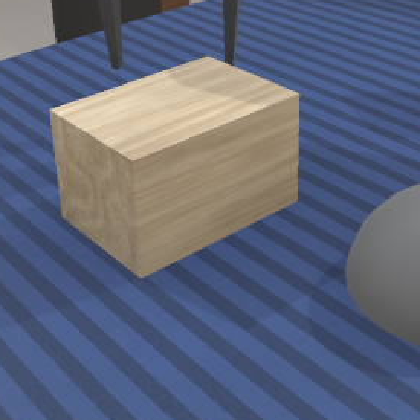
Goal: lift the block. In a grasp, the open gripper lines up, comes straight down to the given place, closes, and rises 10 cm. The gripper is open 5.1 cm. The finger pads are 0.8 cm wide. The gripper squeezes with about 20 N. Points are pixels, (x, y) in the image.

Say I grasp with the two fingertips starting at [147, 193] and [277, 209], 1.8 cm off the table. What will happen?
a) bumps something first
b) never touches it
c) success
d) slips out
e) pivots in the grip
a
